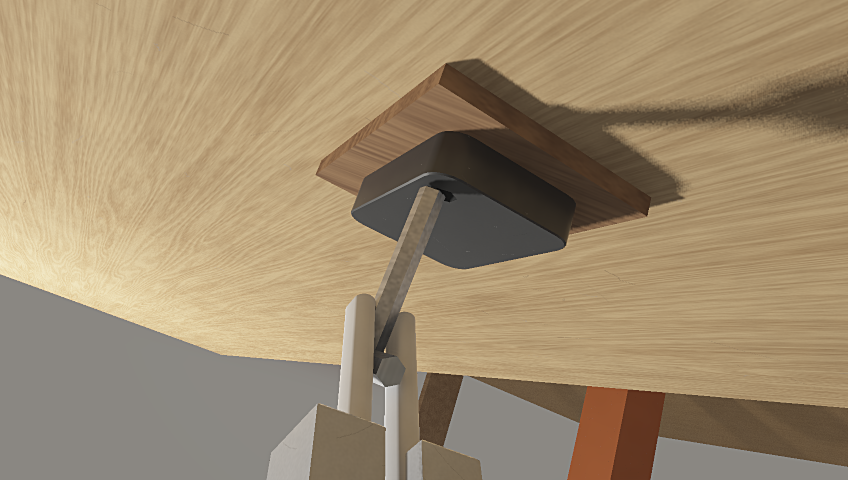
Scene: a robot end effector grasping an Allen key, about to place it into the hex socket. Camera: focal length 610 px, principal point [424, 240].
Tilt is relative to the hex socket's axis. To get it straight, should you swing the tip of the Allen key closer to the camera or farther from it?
farther

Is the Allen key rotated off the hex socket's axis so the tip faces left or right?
Right

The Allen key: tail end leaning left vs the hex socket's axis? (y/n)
Yes

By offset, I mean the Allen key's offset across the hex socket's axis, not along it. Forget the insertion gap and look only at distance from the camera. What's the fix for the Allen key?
Move it away from the camera.

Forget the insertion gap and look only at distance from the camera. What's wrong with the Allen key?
Too close to the camera.
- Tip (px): [433, 190]
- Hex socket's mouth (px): [443, 195]
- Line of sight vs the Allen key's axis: 72°
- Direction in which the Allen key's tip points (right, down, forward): [0.36, -0.90, 0.24]
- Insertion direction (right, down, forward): [0.30, -0.90, 0.33]
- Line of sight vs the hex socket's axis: 66°
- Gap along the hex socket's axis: 1.4 mm
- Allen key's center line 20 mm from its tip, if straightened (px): [411, 254]
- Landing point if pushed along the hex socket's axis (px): [434, 186]
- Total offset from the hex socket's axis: 4.9 mm
